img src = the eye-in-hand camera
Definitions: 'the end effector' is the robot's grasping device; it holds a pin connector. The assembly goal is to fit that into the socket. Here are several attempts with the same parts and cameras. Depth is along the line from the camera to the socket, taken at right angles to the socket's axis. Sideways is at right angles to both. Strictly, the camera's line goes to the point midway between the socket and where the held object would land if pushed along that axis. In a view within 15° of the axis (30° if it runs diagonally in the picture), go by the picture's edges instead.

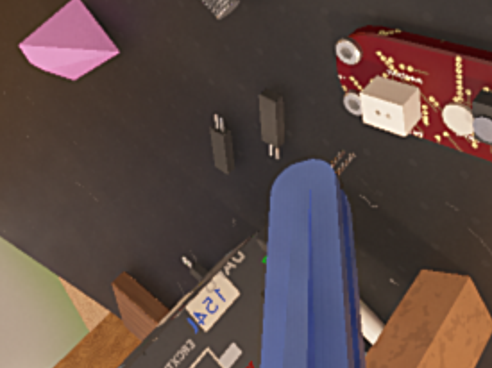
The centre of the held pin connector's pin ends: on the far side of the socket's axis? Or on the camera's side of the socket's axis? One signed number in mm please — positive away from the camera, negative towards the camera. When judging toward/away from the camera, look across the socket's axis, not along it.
0.0

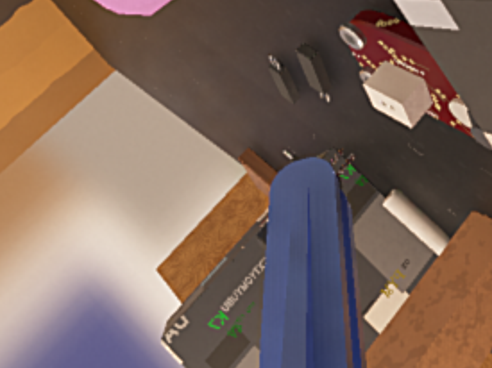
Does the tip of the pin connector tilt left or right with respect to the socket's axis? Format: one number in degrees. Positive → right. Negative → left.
-2
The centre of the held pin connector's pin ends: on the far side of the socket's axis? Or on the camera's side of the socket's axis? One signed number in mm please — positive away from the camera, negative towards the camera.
1.9
